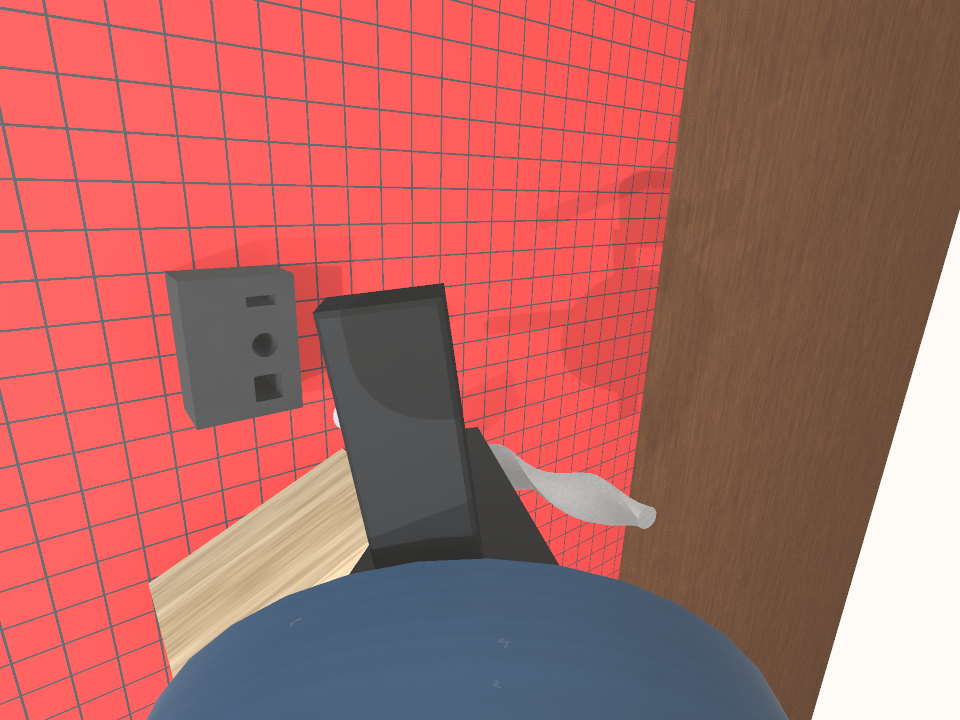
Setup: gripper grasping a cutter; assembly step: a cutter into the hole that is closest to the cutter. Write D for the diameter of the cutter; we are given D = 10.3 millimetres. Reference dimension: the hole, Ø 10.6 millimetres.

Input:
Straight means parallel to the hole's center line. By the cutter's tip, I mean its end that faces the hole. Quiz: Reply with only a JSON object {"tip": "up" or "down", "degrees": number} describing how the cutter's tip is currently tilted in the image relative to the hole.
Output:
{"tip": "down", "degrees": 3.4}

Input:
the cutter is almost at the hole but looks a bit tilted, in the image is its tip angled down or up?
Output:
its tip is angled down.

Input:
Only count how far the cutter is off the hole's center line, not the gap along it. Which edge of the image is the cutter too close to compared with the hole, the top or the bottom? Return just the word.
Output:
bottom

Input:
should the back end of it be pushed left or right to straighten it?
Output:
left
